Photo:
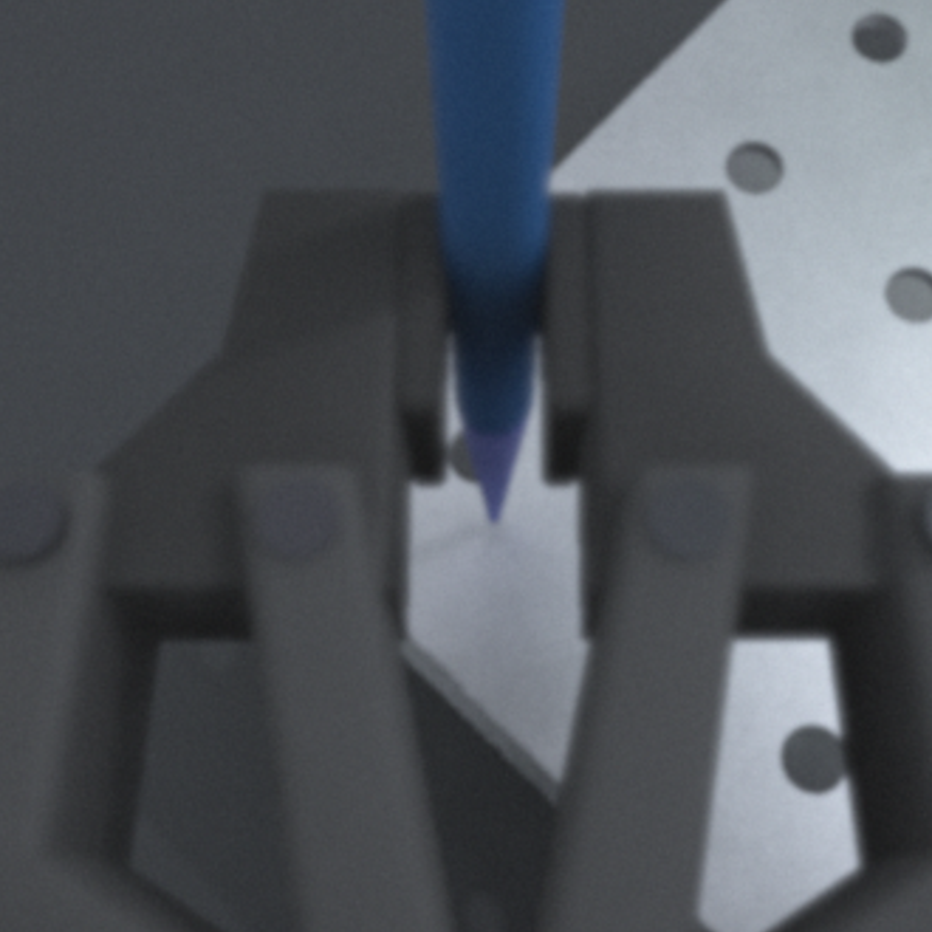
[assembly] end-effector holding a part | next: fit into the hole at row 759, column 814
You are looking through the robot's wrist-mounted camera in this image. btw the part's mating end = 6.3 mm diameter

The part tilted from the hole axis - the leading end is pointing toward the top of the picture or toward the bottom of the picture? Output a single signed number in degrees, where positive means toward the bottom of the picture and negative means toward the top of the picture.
2

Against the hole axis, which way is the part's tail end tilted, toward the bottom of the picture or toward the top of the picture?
Up

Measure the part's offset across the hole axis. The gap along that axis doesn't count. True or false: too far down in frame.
False

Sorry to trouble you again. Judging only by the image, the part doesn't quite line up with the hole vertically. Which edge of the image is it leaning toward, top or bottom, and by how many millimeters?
Top, 24 mm

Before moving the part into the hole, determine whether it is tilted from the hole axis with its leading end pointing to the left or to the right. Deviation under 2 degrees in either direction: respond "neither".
neither

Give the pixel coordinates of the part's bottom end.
(494, 517)

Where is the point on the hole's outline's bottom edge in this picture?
(816, 794)

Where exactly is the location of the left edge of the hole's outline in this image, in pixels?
(780, 759)

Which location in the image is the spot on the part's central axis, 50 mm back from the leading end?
(494, 349)

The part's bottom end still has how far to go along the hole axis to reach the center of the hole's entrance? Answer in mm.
Unclear from nearly end-on: probably 0 to 14 mm. A look from the side would settle it.

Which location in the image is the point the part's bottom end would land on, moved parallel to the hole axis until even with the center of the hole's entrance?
(494, 522)
